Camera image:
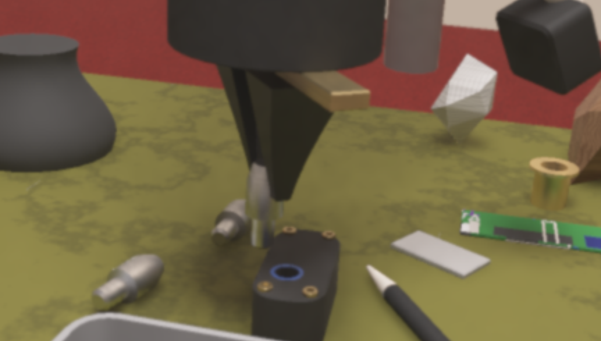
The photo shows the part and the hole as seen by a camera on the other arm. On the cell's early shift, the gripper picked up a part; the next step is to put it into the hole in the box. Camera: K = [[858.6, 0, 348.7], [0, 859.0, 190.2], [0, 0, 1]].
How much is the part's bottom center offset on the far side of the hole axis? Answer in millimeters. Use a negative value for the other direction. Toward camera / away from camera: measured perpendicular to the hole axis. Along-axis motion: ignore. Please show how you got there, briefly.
Bottom at (262, 245), hole at (287, 272)
Gap along the axis ≈ 2.3 mm
Pushed straight in, it lands at (261, 251)
Its miss has a component of 20.4 px away from the camera
Scale that way ≈ 1.2 px/mm
Offset = 20.4 / 1.2 = 17.0 mm
So: 17.0

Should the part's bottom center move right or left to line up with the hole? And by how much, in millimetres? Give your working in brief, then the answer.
Bottom at (262, 245), hole at (287, 272)
Gap along the axis ≈ 2.3 mm
Pushed straight in, it lands at (261, 251)
Its miss has a component of 26.0 px left
Scale that way ≈ 2.6 px/mm
Offset = 26.0 / 2.6 = 10.0 mm
So: right, 10.0 mm

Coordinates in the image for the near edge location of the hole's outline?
(286, 278)

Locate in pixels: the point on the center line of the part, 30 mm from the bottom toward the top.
(266, 174)

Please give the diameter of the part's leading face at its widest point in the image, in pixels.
16 px

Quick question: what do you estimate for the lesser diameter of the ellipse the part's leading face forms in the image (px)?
7 px

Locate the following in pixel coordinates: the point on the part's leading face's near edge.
(261, 249)

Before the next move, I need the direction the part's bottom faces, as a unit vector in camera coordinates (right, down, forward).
[-0.09, 0.92, 0.37]

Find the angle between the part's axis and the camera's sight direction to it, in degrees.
64°
